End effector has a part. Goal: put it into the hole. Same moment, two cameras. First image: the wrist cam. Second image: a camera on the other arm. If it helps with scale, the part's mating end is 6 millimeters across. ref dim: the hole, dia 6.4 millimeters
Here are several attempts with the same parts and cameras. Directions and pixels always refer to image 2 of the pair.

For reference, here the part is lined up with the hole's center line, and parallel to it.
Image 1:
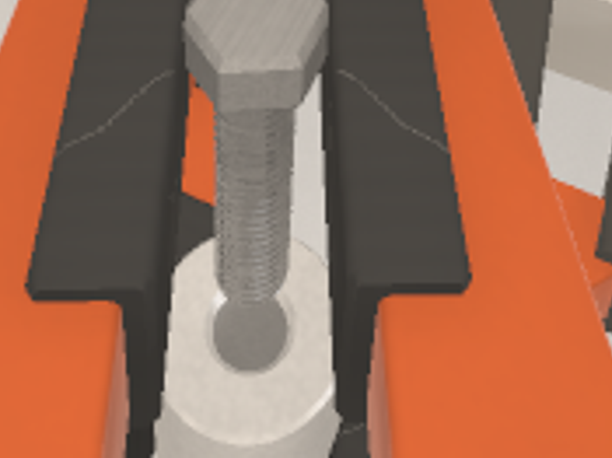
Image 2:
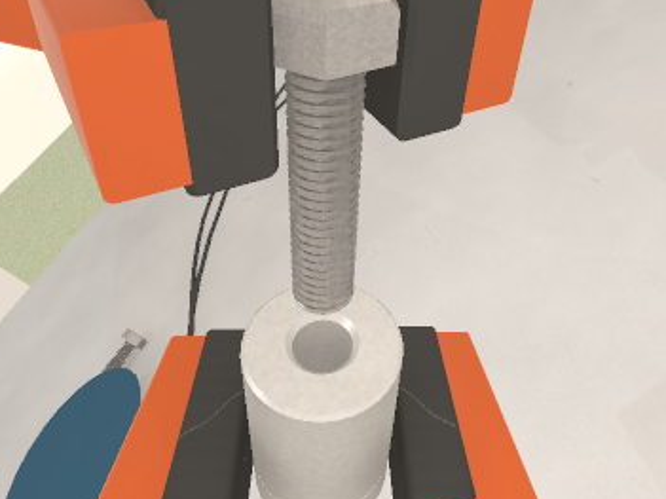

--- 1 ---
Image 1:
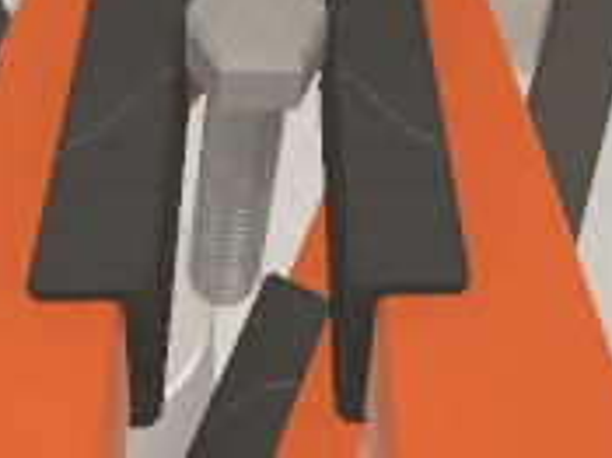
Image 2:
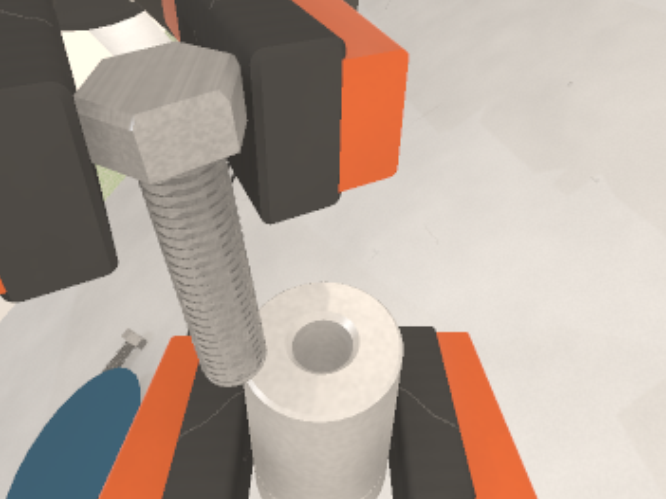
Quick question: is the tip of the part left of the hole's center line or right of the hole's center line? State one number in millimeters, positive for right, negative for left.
-8.5

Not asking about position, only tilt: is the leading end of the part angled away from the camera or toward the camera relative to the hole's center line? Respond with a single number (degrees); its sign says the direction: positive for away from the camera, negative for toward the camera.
1

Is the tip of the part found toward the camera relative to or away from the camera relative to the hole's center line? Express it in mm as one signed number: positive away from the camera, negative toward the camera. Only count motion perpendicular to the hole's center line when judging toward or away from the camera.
-3.4

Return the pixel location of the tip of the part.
(235, 358)

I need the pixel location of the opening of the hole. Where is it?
(322, 340)

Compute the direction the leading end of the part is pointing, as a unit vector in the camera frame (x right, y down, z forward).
[0.02, 0.82, 0.58]

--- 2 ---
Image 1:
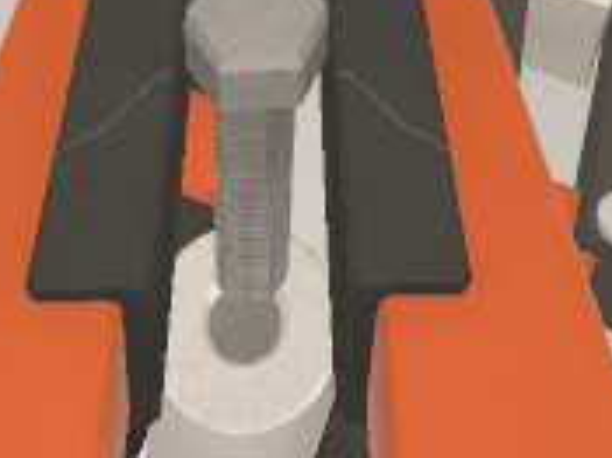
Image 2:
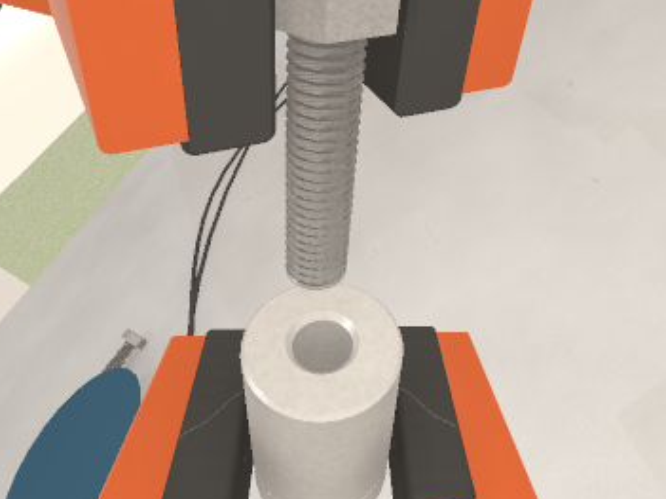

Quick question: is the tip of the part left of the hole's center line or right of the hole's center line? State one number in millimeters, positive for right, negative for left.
-0.7

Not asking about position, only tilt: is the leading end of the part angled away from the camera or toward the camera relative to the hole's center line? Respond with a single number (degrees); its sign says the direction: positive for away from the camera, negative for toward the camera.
-1

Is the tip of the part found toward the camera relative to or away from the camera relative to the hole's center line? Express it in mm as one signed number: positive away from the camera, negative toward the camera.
1.3

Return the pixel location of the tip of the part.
(316, 268)

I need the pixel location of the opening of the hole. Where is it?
(322, 340)

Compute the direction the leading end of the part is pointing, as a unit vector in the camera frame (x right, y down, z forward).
[-0.08, 0.84, 0.53]

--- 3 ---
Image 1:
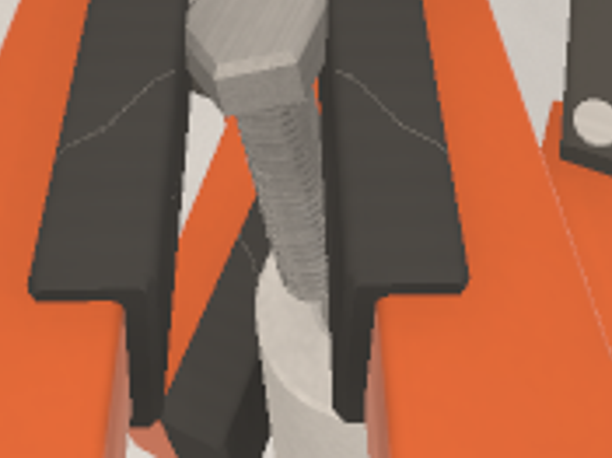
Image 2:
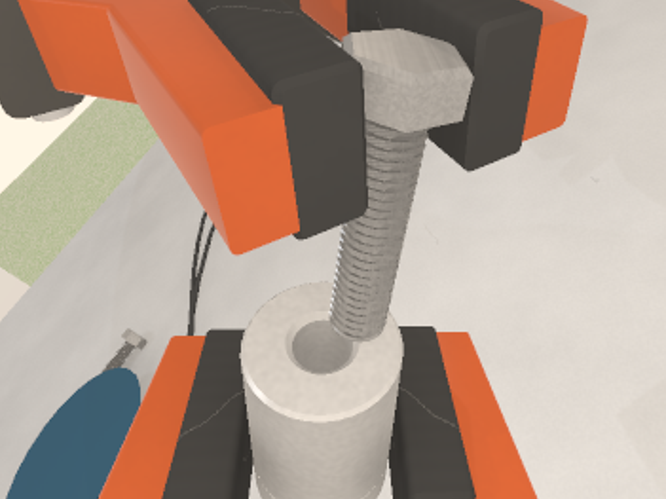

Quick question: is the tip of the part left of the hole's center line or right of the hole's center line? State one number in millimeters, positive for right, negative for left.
3.5

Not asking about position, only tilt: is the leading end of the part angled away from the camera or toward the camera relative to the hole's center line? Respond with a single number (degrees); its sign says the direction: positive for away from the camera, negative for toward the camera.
-3

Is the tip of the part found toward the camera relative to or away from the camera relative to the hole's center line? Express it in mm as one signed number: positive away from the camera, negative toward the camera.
0.6

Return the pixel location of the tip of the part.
(357, 319)

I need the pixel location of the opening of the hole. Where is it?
(322, 340)

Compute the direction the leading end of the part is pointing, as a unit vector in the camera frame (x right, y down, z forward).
[-0.13, 0.86, 0.50]

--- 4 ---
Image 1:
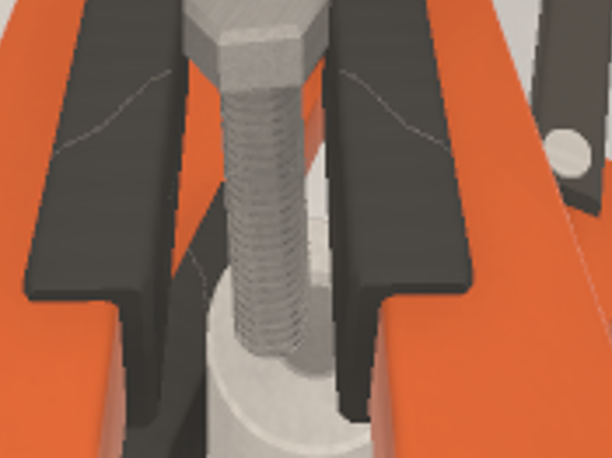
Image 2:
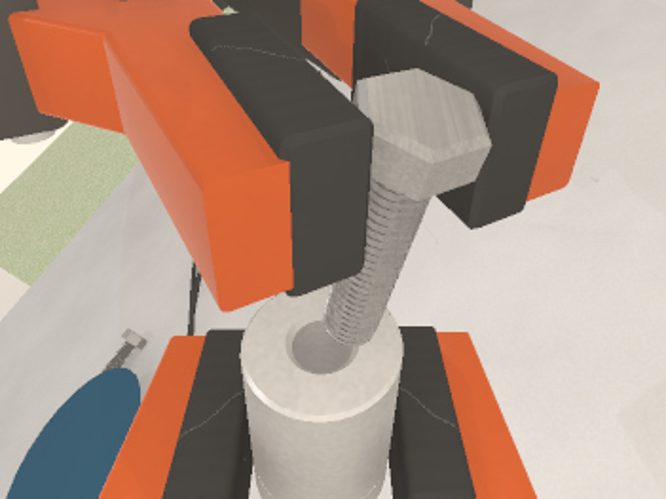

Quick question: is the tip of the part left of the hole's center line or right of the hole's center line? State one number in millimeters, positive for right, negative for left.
2.8

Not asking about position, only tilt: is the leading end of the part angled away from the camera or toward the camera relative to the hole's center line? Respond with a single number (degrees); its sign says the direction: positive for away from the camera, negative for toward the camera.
8

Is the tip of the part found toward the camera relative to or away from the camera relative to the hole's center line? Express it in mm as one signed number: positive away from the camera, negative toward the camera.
1.9

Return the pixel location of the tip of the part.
(350, 321)

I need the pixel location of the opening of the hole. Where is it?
(322, 340)

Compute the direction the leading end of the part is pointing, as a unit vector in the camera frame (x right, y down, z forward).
[-0.20, 0.74, 0.65]

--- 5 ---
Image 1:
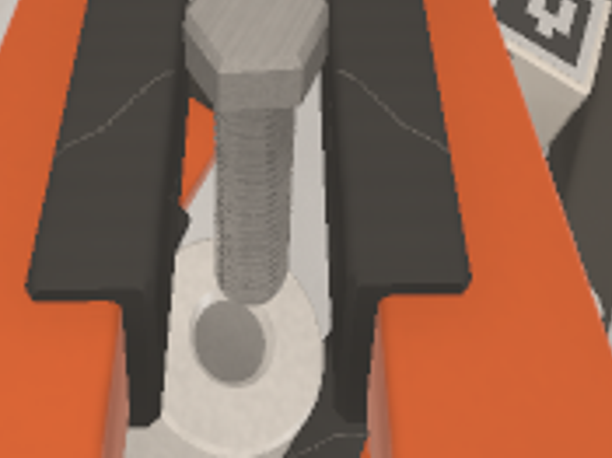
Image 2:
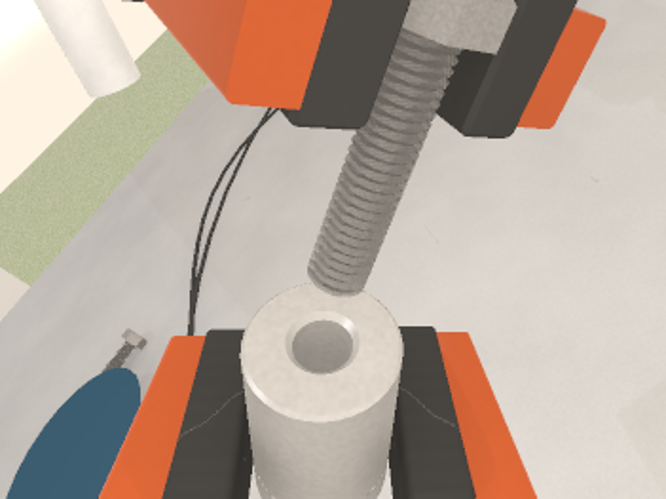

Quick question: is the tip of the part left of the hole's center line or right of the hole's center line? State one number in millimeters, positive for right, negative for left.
1.2

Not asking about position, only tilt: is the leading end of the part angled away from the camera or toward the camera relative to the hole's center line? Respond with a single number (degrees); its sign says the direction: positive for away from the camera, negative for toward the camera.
-8

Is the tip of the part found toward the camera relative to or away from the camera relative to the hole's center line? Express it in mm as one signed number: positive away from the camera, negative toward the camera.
0.5

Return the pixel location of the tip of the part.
(335, 276)

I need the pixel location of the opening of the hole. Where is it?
(322, 340)

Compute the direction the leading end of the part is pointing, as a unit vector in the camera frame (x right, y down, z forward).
[-0.31, 0.86, 0.40]
